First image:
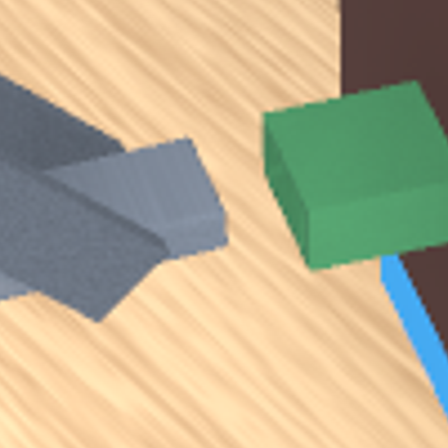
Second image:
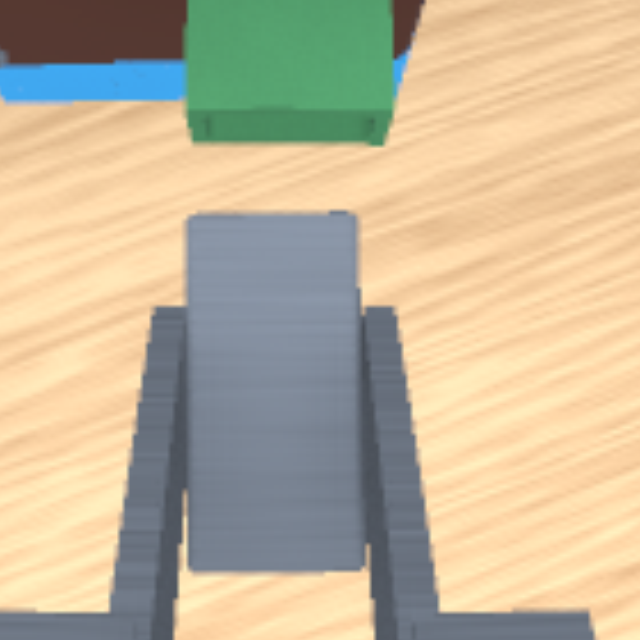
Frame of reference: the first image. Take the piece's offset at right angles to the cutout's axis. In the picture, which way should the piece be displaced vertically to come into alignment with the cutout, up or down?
Down
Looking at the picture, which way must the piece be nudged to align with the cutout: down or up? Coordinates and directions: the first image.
Down
